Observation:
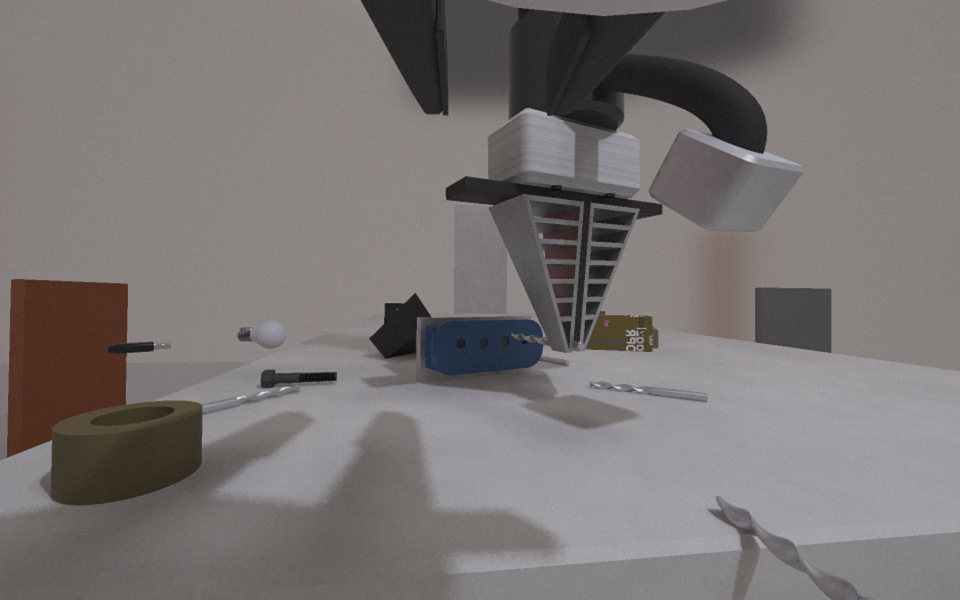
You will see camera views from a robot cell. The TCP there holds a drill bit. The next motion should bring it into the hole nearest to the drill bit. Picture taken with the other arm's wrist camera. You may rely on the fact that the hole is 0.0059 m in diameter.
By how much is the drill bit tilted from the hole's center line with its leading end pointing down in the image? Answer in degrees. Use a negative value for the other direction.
0
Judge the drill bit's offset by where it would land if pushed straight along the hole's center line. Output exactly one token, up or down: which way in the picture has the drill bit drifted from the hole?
up
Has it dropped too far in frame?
No
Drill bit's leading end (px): (512, 335)
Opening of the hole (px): (505, 341)
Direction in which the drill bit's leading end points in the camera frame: [-0.48, 0.00, 0.88]
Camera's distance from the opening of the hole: 24.8 cm
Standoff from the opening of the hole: 8.1 mm
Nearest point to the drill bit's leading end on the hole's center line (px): (512, 342)
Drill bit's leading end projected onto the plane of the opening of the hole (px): (505, 334)
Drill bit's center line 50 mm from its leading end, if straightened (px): (570, 344)
